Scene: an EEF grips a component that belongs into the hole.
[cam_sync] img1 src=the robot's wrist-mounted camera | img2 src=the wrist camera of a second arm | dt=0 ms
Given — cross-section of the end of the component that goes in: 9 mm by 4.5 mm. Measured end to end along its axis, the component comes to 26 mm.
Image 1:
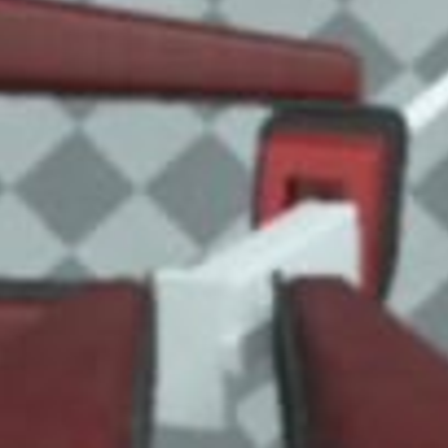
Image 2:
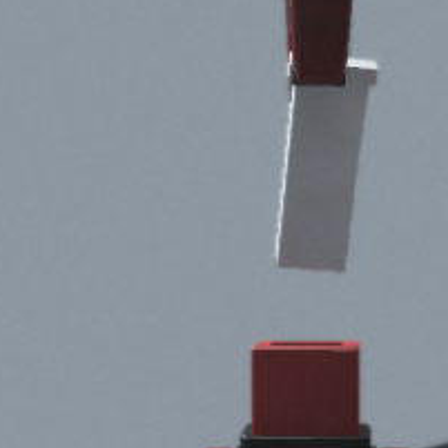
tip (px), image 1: (331, 259)
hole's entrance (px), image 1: (311, 233)
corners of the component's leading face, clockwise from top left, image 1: (302, 201), (357, 204), (360, 317), (306, 313)
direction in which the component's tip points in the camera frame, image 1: [0.42, -0.26, 0.87]
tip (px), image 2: (309, 265)
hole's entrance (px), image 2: (306, 343)
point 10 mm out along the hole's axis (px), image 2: (306, 266)
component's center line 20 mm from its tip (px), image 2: (327, 110)
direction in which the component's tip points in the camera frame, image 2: [-0.11, 0.88, 0.47]
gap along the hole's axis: 10.0 mm
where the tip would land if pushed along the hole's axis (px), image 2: (309, 342)
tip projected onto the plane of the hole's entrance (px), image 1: (341, 239)

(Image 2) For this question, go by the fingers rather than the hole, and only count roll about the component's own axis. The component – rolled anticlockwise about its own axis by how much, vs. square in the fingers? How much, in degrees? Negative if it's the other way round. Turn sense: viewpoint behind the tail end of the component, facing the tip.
+2

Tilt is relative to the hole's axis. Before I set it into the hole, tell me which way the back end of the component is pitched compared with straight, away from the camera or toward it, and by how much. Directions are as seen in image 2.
Toward the camera by 17°

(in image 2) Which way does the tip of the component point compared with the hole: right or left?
Left

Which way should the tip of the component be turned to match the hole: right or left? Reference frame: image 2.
Right

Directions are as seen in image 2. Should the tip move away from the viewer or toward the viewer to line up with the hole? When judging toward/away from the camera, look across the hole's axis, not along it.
toward

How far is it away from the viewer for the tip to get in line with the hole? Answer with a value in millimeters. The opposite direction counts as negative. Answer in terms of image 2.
-2.5

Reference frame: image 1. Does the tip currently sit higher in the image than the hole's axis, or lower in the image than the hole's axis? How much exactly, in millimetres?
lower, 0.5 mm
